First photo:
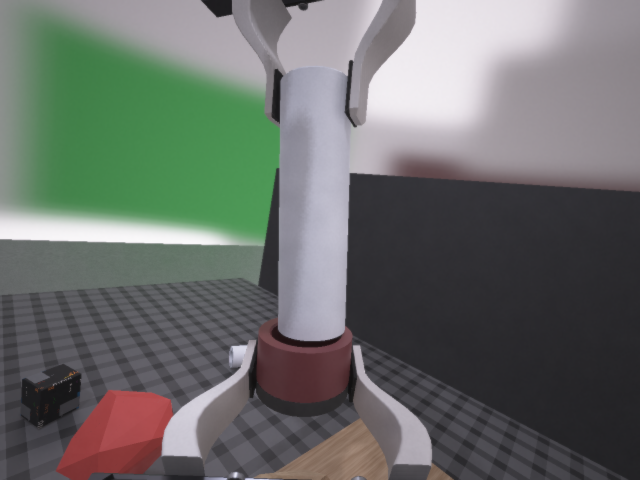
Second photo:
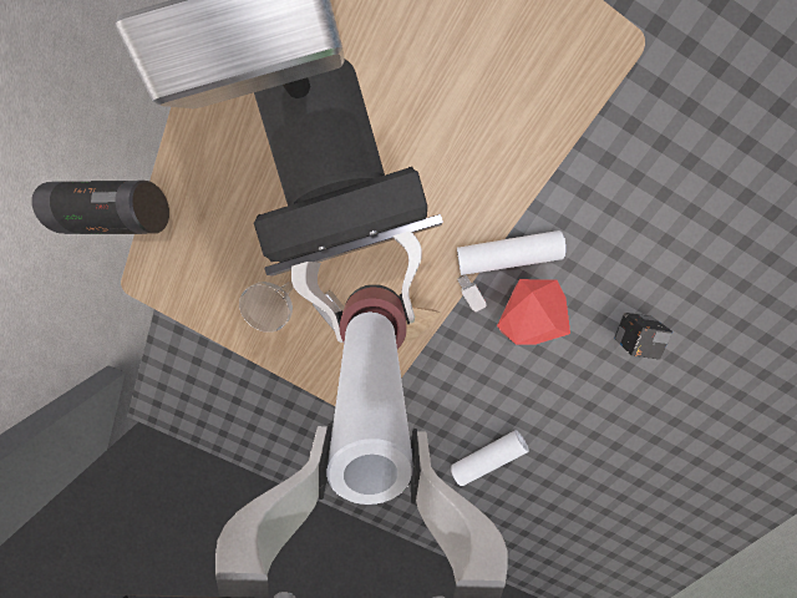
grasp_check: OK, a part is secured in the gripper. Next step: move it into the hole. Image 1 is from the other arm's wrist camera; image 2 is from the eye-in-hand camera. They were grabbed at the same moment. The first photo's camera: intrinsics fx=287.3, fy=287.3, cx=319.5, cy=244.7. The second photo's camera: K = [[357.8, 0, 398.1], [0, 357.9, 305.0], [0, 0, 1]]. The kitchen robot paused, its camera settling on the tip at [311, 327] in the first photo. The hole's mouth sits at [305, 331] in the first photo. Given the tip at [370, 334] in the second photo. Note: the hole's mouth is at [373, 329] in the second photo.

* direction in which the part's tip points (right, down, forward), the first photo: [-0.02, 1.00, 0.09]
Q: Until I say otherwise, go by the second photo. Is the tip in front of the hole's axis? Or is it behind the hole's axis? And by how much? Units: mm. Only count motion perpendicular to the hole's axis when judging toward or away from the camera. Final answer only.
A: 3.1 mm behind
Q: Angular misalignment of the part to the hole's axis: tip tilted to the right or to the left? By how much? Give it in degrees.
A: 3 degrees left
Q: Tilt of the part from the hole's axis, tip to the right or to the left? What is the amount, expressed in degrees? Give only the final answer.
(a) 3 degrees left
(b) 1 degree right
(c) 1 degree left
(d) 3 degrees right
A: a
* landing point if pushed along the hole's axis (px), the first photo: [311, 329]
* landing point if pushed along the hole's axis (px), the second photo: [370, 333]
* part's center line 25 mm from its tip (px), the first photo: [312, 274]
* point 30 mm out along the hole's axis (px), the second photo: [370, 353]
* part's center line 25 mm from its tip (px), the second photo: [370, 354]
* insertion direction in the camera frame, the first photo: [-0.07, 0.99, 0.10]
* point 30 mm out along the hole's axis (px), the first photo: [310, 266]
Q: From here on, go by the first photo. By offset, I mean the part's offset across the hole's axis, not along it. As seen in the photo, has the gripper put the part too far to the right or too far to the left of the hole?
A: It has put it too far to the right.
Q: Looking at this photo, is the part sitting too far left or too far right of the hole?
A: It's sitting too far right.
